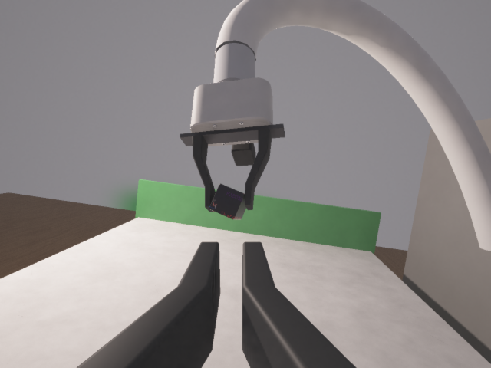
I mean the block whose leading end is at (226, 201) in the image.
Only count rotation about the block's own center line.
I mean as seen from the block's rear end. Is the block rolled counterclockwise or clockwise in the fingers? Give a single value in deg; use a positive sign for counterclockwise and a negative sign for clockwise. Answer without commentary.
26
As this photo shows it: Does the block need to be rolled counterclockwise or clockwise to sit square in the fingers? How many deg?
counterclockwise, 26°
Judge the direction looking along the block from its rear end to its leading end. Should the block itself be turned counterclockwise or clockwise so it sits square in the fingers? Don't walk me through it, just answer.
clockwise
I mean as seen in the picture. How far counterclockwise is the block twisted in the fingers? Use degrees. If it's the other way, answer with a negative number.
-26
